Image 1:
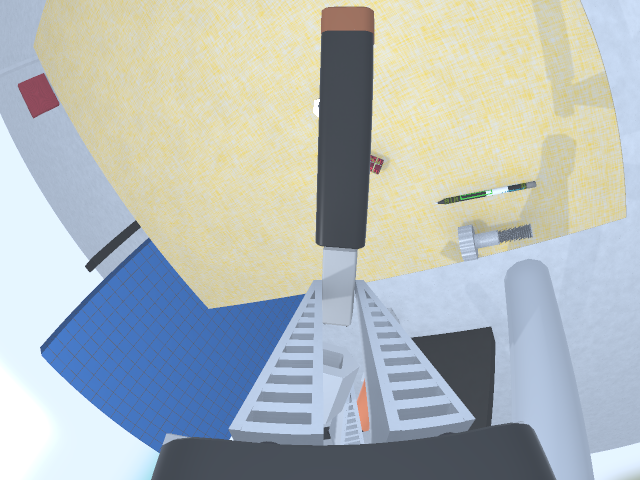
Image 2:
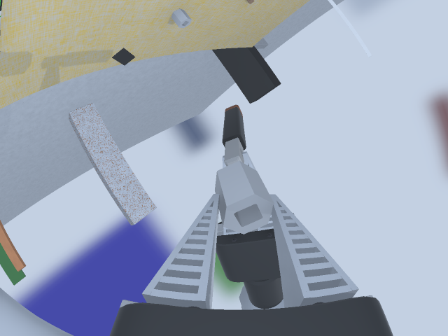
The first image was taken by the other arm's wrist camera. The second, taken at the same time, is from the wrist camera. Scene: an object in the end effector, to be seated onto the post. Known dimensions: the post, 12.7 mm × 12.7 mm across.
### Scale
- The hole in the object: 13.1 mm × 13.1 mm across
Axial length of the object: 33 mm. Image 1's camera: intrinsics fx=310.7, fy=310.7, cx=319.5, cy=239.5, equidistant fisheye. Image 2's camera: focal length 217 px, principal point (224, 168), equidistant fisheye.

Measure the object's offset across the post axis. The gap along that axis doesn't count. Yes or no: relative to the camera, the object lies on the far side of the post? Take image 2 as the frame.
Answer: No
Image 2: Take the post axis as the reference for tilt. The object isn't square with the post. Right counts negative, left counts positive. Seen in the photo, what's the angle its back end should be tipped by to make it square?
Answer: 12°
